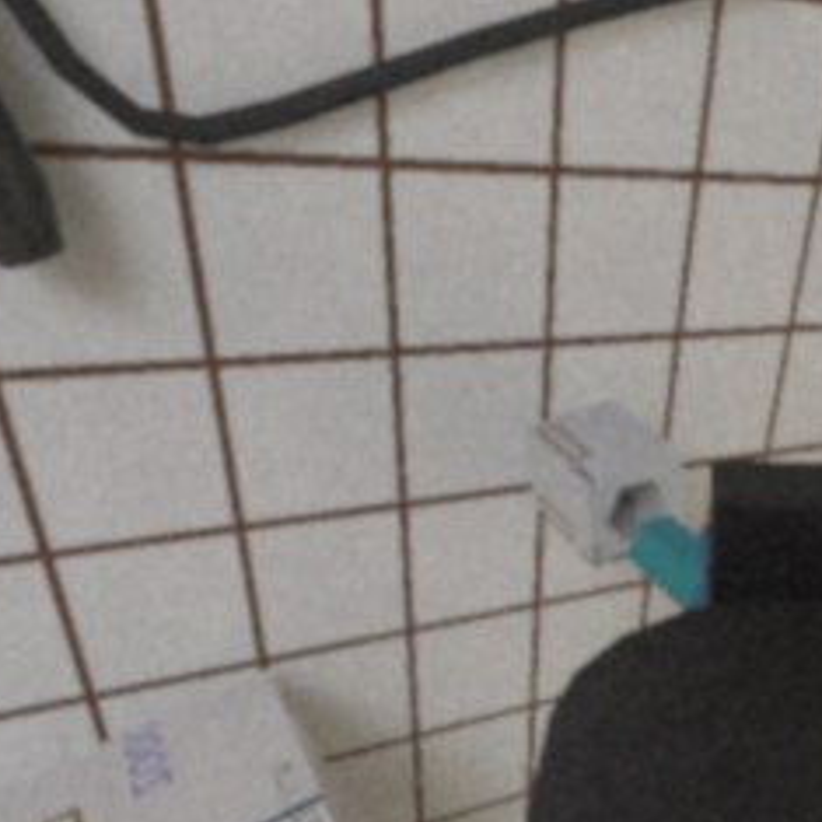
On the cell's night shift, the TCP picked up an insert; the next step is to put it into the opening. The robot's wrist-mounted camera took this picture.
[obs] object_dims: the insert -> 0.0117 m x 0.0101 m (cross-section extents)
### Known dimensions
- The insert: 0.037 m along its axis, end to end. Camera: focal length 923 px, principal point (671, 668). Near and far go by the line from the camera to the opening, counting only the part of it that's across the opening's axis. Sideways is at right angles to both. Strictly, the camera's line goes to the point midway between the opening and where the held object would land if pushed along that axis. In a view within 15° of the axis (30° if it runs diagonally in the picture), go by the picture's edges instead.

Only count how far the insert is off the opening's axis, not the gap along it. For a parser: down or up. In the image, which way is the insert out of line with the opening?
down
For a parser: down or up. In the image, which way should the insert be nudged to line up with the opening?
up
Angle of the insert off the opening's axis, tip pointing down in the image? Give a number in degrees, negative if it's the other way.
2.1
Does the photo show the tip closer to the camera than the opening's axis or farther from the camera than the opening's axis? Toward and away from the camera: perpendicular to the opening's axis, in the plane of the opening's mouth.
Farther
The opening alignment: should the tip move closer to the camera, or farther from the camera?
Closer
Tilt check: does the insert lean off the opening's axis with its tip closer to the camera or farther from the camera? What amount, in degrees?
Closer, 2.7 degrees
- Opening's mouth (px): (638, 511)
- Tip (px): (653, 543)
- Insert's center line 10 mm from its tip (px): (687, 570)
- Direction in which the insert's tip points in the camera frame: [-0.57, -0.54, 0.62]
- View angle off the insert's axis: 45.8 degrees
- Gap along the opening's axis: 0.56 cm
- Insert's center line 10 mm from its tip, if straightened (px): (684, 571)
